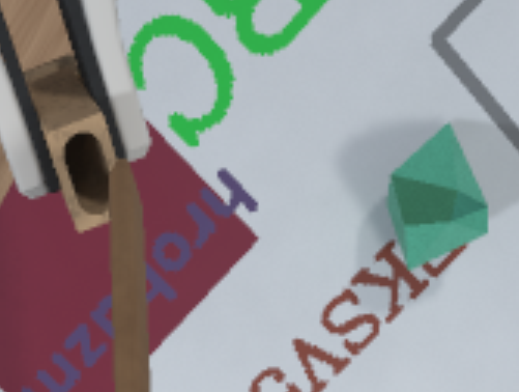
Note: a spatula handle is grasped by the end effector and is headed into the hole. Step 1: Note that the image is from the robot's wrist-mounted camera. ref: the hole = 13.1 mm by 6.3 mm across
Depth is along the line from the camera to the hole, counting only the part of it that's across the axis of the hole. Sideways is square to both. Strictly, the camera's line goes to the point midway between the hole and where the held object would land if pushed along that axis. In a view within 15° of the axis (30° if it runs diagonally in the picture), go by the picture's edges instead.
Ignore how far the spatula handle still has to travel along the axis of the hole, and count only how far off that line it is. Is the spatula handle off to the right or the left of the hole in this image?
The right
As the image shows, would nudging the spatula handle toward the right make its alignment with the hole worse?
Yes
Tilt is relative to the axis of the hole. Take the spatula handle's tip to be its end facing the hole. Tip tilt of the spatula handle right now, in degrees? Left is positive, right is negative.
-20°
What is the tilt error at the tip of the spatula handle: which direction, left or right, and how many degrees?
Right, 20°
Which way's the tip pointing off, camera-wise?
Toward the camera.
